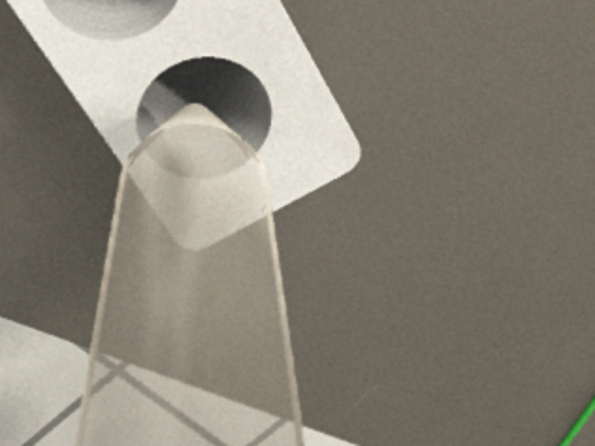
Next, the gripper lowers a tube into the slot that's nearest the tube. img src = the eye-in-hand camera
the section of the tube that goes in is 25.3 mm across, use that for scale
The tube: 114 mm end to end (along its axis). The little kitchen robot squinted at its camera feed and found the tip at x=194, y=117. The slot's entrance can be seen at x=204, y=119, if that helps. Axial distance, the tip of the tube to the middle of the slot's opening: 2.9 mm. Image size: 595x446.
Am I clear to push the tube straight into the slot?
Not yet. Tilt the tube's rear end 6° right, pivoting on its tip. Move the tube 1.9 mm right and 2.6 mm away from the camera. Then slide it straight in.
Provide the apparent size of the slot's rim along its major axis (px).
137
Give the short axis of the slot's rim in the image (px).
120
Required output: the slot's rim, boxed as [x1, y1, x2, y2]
[136, 56, 271, 178]
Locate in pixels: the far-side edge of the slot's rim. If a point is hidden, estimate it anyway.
x=216, y=176
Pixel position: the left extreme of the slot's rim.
x=137, y=134
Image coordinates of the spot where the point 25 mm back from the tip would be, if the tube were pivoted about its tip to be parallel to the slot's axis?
x=208, y=189
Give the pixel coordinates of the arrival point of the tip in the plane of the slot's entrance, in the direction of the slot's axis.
x=193, y=110
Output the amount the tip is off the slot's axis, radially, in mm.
3.2
